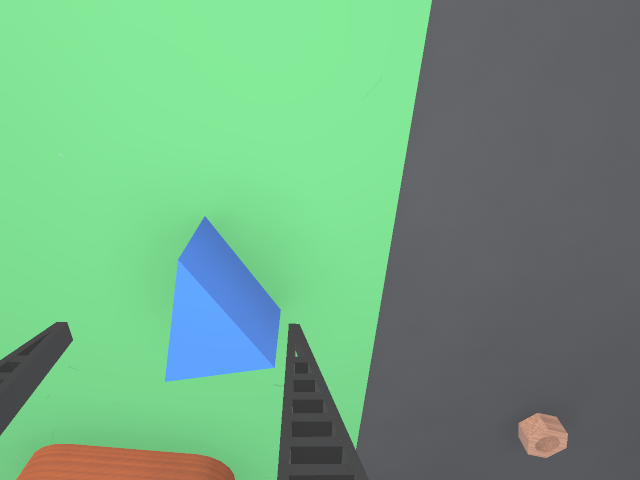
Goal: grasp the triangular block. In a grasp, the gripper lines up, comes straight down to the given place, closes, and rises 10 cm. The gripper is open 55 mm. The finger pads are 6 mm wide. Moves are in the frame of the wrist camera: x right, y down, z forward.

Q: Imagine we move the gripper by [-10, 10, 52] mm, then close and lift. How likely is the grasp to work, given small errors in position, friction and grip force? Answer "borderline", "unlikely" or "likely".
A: borderline
